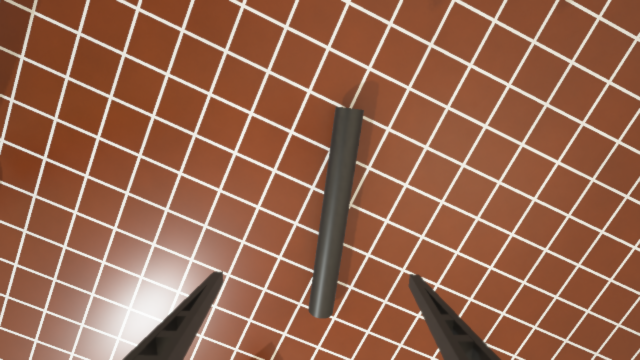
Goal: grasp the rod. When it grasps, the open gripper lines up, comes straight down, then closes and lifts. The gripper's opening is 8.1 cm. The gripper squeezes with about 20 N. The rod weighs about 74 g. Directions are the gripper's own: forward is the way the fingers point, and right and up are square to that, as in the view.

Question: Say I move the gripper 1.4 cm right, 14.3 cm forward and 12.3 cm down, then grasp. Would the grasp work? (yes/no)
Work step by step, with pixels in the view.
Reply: Open fingertips: (288, 315) and (372, 316)
Their height above the table: 0.7 cm
Way in: clear.
Between the pads: nothing. They close 0.5 cm to the side of it.
Answer: no

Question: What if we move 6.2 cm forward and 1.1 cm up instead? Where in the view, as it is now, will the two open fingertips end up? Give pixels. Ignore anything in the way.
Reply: (252, 209) and (382, 211)

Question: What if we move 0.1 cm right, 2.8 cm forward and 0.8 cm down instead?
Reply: (241, 264) and (394, 266)

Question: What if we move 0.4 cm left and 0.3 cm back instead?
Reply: (210, 280) and (400, 283)

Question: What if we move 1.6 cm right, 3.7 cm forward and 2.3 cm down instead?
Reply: (273, 280) and (415, 282)

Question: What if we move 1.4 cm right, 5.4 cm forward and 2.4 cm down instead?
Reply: (273, 266) and (404, 268)

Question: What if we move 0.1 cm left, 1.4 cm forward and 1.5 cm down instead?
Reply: (232, 289) and (397, 291)
